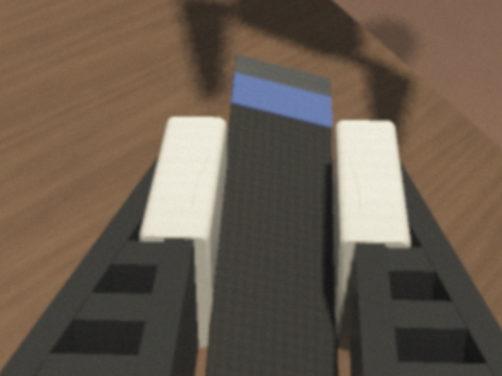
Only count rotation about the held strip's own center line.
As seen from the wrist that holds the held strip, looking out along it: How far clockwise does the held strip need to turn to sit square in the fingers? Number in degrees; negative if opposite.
-19.0
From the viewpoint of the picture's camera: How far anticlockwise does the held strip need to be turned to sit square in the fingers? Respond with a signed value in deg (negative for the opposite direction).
+19.0
